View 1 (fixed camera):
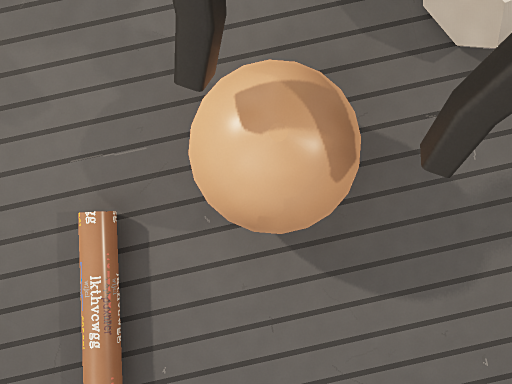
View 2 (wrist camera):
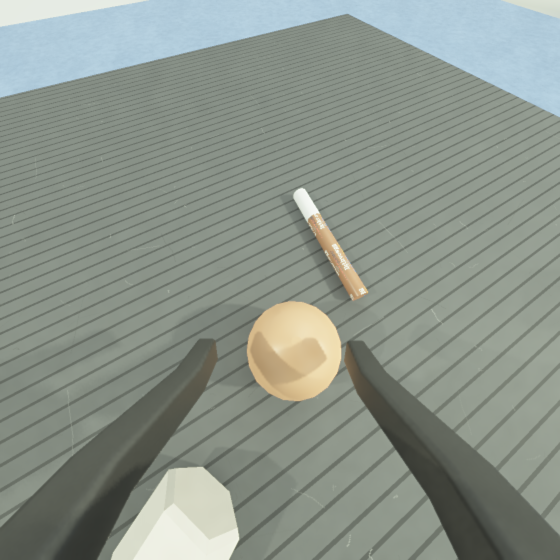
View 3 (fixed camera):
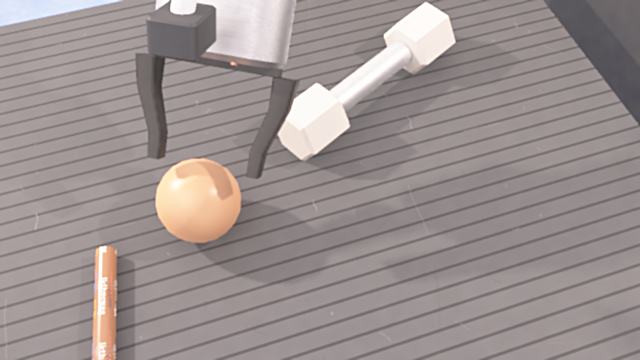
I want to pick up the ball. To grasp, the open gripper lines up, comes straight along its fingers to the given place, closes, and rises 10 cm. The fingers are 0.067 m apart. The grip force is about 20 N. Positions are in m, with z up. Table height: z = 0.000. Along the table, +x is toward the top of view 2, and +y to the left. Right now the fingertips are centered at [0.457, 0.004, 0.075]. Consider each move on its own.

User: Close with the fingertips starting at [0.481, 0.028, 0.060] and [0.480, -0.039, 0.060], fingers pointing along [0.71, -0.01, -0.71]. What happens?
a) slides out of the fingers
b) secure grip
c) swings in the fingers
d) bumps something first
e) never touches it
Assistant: a

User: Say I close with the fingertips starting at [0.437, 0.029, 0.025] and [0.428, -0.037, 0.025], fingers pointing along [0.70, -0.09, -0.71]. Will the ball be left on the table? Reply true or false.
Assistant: true

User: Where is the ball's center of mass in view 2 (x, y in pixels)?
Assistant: [293, 347]

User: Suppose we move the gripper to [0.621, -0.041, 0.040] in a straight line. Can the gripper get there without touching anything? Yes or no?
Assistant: Yes

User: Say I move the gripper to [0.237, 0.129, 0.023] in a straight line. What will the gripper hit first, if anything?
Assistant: The dumbbell

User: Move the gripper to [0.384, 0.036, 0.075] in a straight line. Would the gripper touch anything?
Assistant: No

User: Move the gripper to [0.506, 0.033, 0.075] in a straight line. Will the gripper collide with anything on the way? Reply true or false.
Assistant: false
